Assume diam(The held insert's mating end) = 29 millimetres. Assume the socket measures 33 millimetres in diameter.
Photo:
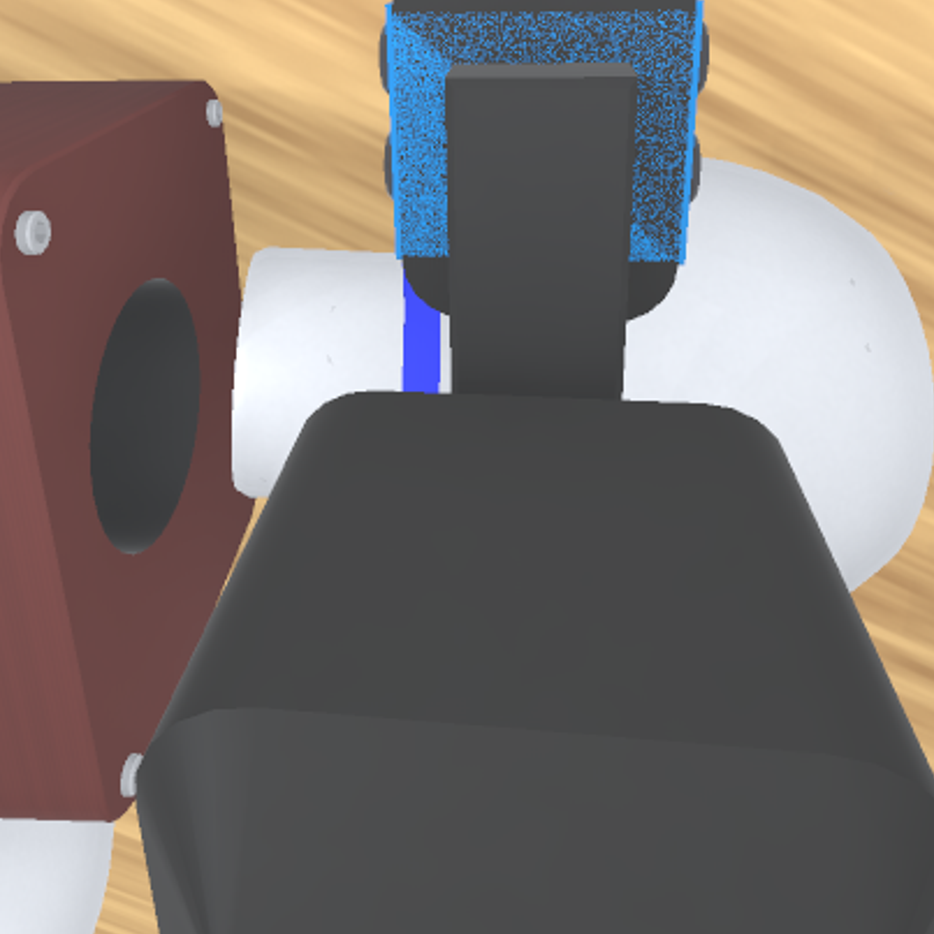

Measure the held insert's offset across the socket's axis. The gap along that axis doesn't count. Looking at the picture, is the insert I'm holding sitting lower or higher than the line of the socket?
higher
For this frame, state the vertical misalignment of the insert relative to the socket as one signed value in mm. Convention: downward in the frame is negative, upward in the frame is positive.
+5 mm
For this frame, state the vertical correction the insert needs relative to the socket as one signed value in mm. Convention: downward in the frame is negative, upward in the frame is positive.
-5 mm
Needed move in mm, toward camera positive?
-5 mm
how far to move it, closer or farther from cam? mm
farther, 5 mm
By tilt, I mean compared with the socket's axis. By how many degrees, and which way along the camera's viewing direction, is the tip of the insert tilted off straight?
11° toward the camera
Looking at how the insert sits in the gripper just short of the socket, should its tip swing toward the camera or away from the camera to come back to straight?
Its tip should swing 11° away from the camera.
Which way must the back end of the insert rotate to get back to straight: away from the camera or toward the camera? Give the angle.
Toward the camera, 11°
